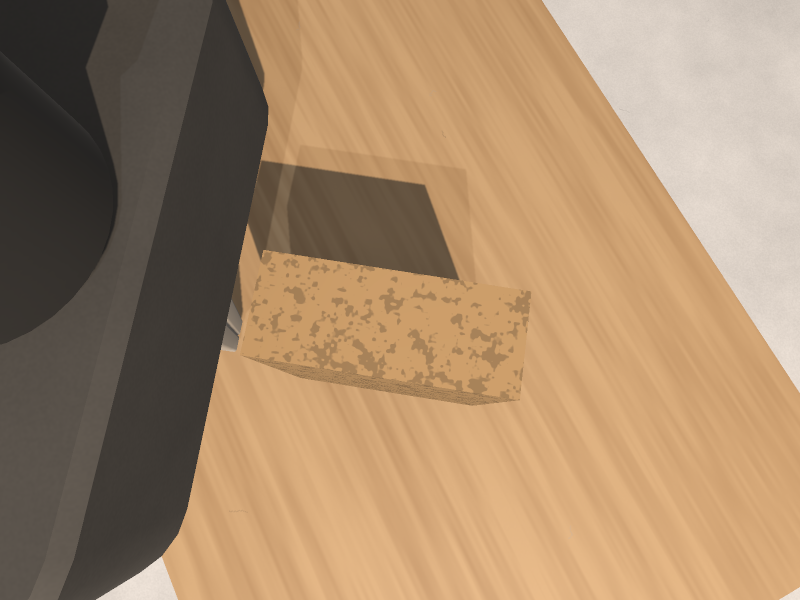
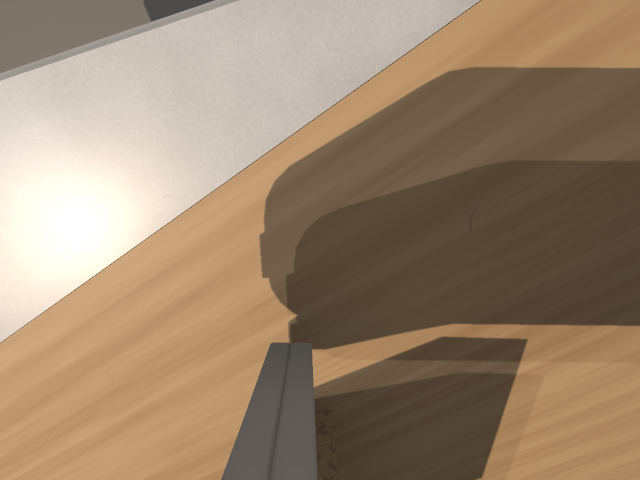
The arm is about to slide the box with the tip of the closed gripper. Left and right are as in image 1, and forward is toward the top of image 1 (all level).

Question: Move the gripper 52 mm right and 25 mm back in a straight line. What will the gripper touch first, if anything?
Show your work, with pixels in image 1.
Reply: Path of the gripper's tip: [225, 334] to [349, 395]
Height above the table: 6 mm to 6 mm
After 6 mm, the body of the gripper hits the box at [240, 355].
Answer: The box
